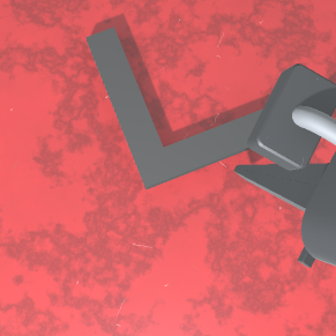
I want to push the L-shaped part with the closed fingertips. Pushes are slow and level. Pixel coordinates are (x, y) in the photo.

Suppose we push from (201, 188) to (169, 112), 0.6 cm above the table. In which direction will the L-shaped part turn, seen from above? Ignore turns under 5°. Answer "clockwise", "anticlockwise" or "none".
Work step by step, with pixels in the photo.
In the photo, it goes mostly up.
The center of mass is at (171, 121).
The push's line passes through the center of mass.
Pushing up, through the center of mass, slides it with almost no turn.
Answer: none
